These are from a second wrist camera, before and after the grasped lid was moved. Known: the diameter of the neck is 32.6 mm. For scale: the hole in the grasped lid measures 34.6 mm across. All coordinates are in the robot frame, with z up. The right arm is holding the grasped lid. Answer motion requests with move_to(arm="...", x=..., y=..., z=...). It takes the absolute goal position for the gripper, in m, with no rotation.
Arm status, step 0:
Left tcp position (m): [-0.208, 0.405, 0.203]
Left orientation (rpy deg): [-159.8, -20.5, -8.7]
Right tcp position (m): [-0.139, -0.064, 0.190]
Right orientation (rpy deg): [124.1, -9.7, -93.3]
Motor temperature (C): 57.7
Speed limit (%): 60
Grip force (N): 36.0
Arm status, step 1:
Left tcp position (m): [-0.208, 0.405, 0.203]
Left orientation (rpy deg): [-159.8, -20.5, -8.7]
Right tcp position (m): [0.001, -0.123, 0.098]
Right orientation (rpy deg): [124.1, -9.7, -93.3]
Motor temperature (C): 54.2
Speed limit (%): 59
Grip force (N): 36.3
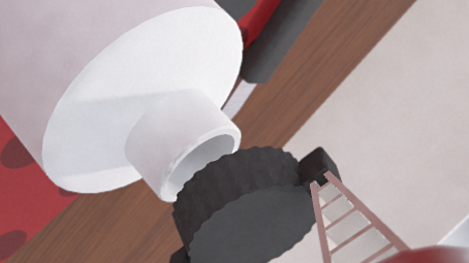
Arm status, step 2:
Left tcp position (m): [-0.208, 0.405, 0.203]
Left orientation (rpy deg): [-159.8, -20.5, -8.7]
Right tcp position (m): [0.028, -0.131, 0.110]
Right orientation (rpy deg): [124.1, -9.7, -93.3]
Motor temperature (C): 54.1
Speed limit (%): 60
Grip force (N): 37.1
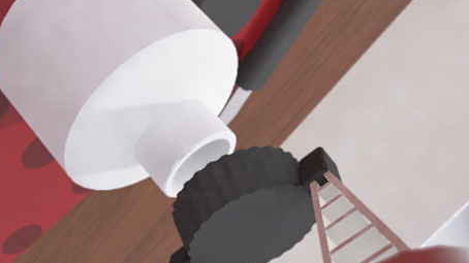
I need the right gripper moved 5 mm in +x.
move_to(arm="right", x=0.033, y=-0.131, z=0.110)
